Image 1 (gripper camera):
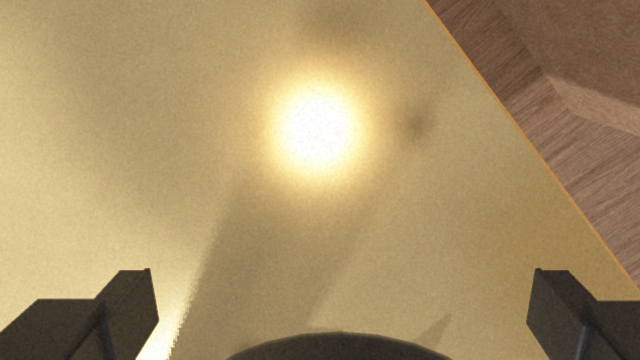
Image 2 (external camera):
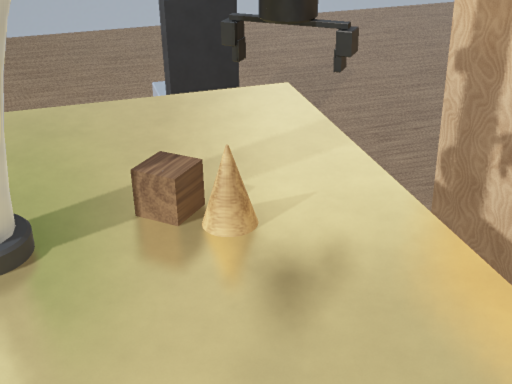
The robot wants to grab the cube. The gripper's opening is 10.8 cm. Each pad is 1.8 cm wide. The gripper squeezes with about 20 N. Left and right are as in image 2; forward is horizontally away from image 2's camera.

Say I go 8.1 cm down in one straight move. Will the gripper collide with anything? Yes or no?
No
